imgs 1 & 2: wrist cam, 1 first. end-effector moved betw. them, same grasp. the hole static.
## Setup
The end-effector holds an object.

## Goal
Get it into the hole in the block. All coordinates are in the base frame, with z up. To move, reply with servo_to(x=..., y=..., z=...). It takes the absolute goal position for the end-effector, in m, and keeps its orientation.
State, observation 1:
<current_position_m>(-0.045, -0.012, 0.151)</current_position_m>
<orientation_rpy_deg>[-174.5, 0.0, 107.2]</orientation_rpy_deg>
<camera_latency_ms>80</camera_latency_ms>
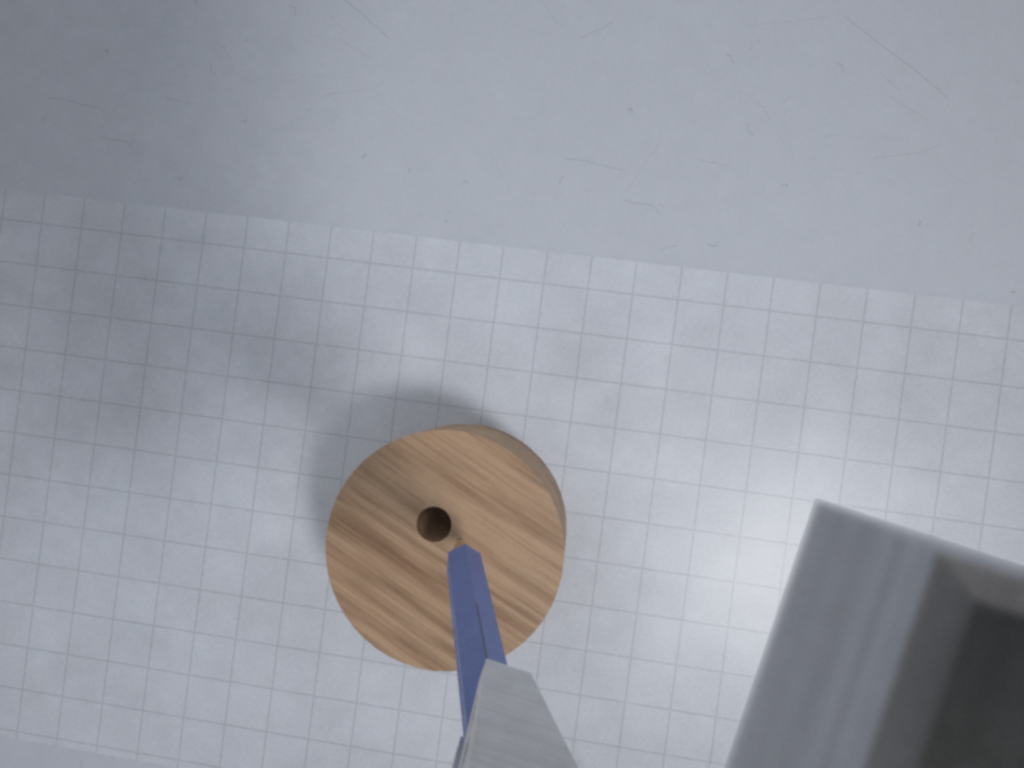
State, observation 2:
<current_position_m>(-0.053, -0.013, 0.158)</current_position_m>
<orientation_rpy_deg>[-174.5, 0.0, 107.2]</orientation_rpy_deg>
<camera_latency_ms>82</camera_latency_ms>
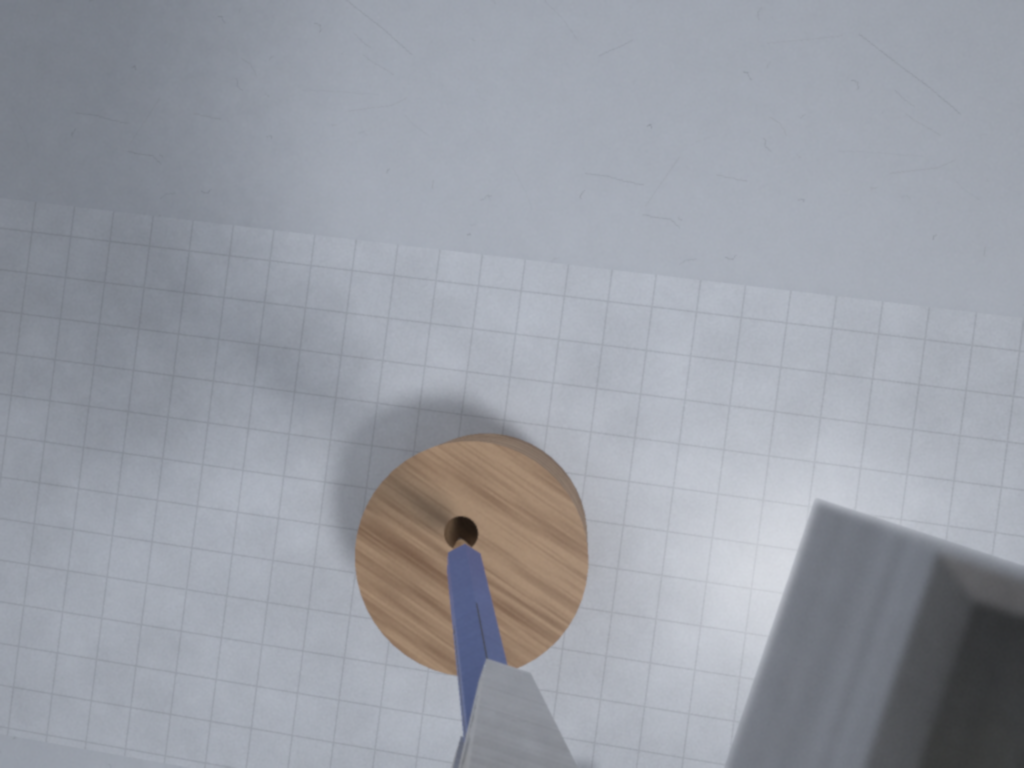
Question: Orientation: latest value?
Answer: [-174.5, 0.0, 107.2]
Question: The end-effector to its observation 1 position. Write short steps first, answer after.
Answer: Now at (-0.053, -0.013, 0.158)
Move by (0.008, 0.001, -0.007)
x: -0.053 + 0.008 = -0.045
y: -0.013 + 0.001 = -0.012
z: 0.158 - 0.007 = 0.151
Answer: servo_to(x=-0.045, y=-0.012, z=0.151)
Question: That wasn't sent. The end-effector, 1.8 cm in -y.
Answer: servo_to(x=-0.053, y=-0.031, z=0.158)
